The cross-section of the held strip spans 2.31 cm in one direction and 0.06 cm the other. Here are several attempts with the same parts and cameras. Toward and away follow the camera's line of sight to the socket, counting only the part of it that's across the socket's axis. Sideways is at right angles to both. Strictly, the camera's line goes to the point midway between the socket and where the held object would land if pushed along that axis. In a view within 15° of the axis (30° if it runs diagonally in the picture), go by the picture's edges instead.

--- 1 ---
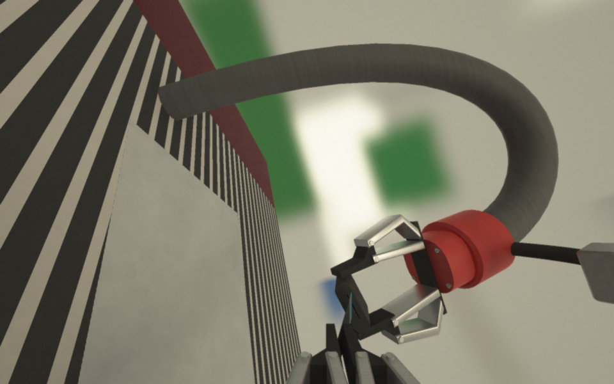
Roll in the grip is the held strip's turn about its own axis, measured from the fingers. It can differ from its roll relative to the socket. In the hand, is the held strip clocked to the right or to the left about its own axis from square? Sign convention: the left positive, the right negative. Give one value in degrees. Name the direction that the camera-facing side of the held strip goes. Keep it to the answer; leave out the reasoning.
2.2
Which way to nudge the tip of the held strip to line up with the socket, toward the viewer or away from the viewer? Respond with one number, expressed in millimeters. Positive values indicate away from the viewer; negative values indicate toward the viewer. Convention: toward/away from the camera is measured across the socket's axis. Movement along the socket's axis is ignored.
3.2
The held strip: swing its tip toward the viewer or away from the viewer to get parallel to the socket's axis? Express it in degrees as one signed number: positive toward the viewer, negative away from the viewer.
-5.8
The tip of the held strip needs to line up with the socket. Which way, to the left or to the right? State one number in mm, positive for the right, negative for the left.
1.3
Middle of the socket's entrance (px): [353, 306]
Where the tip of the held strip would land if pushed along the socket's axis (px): [351, 303]

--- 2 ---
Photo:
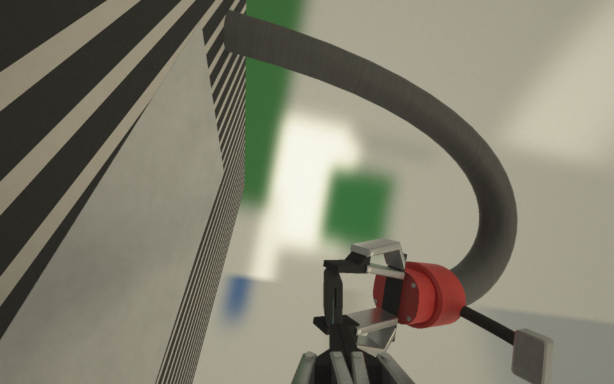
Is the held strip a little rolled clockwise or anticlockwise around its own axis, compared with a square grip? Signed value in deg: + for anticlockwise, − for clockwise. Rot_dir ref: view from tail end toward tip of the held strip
0.0
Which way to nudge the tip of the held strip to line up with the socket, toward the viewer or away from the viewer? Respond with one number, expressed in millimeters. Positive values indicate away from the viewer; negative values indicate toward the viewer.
-3.8
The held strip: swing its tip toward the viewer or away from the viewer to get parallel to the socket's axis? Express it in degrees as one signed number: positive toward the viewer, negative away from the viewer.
0.0
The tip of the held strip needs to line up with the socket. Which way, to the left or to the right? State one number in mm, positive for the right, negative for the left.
3.8
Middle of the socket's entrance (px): [335, 302]
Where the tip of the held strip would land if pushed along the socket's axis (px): [332, 307]

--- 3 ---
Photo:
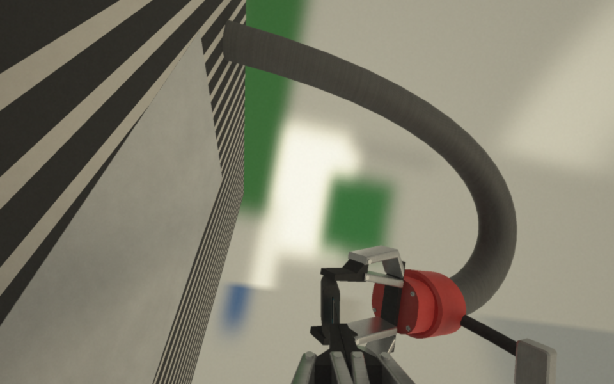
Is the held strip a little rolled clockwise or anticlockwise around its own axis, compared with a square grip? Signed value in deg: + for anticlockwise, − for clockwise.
0.0
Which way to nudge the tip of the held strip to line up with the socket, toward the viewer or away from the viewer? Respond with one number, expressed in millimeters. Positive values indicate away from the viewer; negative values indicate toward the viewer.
0.0
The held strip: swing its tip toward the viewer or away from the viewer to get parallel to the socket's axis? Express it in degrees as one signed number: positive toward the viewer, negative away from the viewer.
0.0
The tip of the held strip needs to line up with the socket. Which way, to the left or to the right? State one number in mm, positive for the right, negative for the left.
0.0
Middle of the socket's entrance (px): [332, 311]
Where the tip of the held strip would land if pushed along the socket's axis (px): [332, 311]

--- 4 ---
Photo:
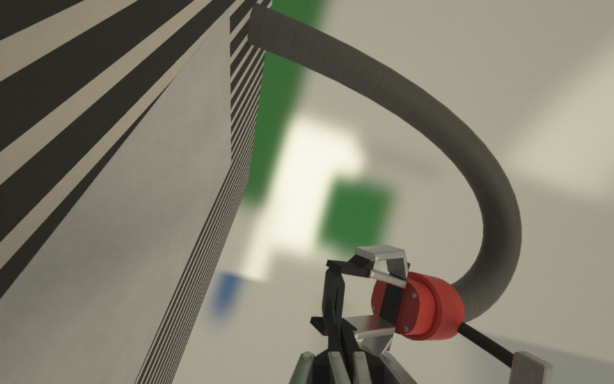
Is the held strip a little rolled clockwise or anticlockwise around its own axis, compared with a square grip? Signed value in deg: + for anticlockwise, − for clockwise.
6.4
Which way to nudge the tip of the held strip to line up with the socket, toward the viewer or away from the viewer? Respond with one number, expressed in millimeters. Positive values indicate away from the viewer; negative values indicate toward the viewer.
-6.3
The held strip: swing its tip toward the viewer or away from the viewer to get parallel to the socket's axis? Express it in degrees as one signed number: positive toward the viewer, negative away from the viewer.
1.0
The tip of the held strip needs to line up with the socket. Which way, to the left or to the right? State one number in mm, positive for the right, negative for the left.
3.5
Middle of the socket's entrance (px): [335, 303]
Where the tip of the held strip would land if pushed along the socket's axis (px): [333, 311]

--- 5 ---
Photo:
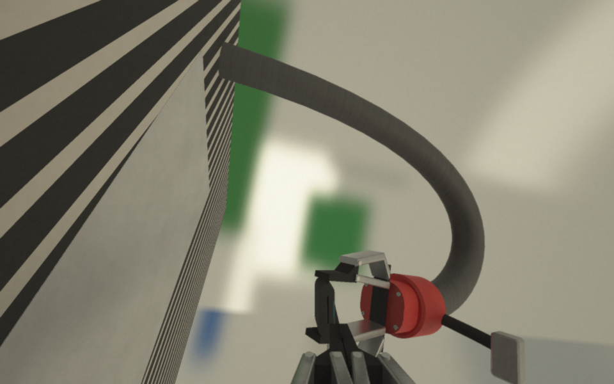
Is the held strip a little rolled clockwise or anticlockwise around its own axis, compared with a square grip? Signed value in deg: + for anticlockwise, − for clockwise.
0.2
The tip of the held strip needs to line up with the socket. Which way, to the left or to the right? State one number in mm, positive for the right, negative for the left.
-2.9
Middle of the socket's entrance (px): [327, 309]
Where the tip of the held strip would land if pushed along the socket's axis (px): [331, 308]

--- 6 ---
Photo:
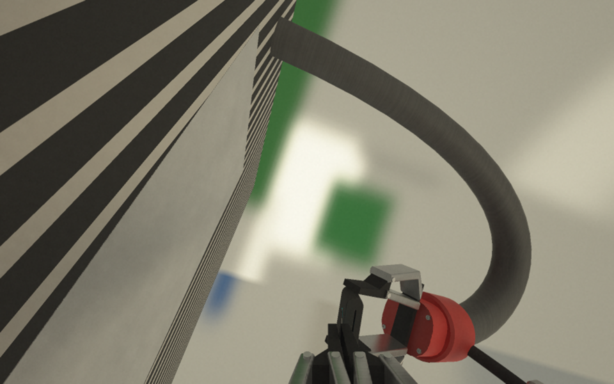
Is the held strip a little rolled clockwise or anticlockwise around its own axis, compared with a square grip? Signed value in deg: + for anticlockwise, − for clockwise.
-2.7
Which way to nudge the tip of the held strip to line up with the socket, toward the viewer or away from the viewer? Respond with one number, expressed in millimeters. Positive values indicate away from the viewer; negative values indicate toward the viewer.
5.4
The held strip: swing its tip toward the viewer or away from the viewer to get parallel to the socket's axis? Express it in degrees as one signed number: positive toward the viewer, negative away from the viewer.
15.9
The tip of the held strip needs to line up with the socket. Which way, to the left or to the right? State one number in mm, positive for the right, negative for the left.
9.0
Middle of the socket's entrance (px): [353, 324]
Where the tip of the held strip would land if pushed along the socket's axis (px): [341, 321]

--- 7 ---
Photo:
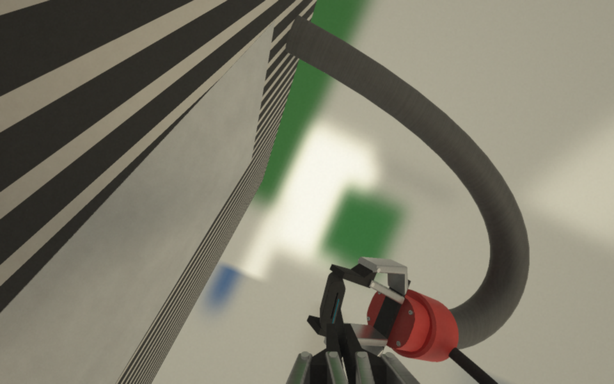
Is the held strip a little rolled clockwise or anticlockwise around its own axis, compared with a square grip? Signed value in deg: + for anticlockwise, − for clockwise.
-14.3
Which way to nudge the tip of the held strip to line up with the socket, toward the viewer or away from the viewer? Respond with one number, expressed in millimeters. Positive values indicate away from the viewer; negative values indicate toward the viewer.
-0.2
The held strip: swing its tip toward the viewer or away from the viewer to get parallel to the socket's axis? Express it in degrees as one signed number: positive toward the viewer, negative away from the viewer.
0.1
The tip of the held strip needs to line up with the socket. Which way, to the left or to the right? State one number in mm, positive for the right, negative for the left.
0.1
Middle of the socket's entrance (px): [334, 305]
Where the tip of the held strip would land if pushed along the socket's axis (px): [334, 305]
